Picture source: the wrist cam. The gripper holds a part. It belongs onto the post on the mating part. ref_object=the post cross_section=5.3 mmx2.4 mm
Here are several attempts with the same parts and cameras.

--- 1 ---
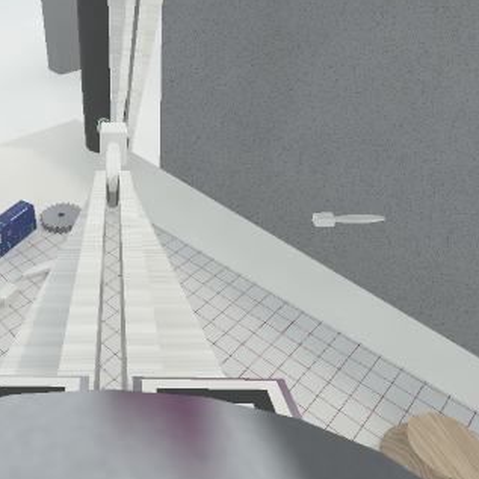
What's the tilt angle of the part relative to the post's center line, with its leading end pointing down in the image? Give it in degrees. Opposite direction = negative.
-8
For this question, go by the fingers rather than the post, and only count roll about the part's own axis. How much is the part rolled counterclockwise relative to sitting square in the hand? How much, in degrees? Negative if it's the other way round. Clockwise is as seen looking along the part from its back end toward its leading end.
0
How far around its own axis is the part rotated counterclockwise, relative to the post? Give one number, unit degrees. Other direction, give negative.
7
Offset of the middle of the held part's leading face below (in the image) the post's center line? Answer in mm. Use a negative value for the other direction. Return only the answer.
-3.4

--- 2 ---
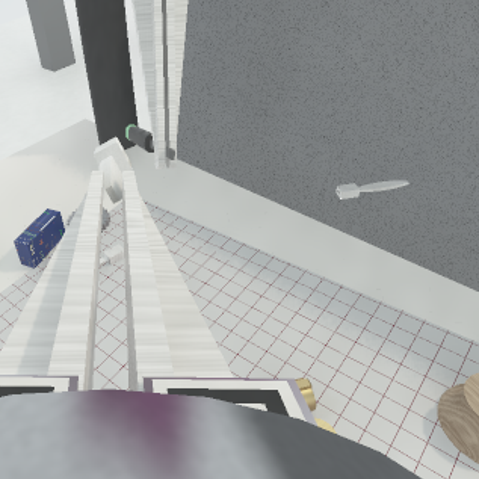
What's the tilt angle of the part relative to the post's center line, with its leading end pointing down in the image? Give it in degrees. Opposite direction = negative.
-1
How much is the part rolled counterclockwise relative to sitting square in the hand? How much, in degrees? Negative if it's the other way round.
30
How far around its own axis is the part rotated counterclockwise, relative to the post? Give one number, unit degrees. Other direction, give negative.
29
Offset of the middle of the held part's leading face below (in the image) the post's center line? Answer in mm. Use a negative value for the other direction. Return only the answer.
-1.2
